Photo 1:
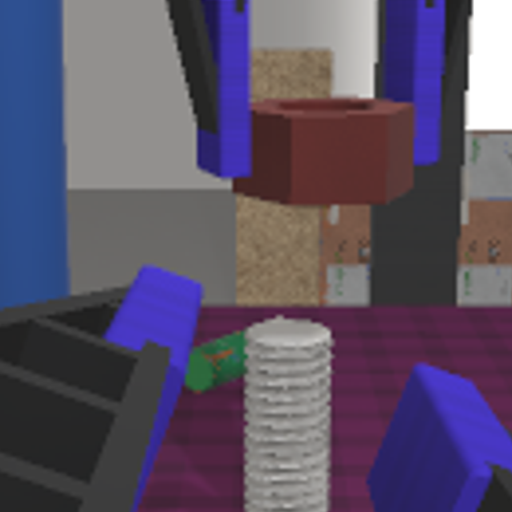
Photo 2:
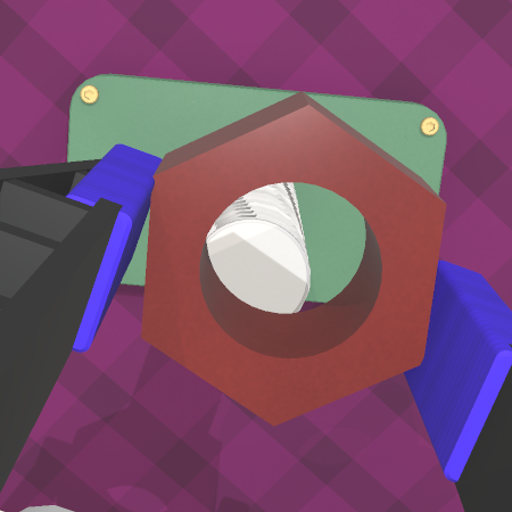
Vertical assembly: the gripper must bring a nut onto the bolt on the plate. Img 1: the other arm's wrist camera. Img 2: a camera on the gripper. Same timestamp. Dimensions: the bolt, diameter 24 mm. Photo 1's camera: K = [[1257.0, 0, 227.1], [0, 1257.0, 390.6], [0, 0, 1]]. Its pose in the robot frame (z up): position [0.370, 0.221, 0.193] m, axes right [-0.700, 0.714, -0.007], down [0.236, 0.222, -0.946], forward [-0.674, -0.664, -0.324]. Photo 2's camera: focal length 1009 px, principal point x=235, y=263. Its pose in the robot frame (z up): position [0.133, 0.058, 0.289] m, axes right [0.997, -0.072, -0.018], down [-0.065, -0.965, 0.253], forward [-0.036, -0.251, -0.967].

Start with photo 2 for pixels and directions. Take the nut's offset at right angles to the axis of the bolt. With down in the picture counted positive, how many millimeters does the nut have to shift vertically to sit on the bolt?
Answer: 17.4 mm
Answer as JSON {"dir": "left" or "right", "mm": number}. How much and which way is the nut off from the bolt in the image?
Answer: {"dir": "right", "mm": 5.4}
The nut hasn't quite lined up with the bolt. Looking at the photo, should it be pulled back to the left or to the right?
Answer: It should be pulled back to the left.
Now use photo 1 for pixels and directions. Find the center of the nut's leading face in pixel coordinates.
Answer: x=323, y=191
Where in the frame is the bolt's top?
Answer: x=288, y=330
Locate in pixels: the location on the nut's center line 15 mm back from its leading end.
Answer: x=324, y=128
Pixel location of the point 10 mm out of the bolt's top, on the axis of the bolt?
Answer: x=288, y=294
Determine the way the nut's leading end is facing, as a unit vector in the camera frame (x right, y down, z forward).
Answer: [0.01, 0.95, 0.32]
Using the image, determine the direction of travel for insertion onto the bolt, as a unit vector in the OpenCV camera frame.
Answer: [0.01, 0.95, 0.32]
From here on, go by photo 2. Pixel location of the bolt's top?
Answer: x=251, y=277
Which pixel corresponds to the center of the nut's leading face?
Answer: x=286, y=237
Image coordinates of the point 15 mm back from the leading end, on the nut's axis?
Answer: x=289, y=262
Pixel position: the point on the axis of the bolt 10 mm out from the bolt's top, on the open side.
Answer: x=250, y=291
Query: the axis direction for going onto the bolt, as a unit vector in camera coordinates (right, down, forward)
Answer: [0.02, -0.25, 0.97]
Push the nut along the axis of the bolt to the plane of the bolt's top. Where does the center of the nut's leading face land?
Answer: x=279, y=189
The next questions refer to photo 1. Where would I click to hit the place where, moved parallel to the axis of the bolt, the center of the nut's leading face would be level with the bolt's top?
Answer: x=320, y=348
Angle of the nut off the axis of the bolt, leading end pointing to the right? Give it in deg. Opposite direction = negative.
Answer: 0
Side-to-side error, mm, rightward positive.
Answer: 8.5 mm
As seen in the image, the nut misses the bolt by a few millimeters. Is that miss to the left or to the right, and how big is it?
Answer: To the right, 8.5 mm
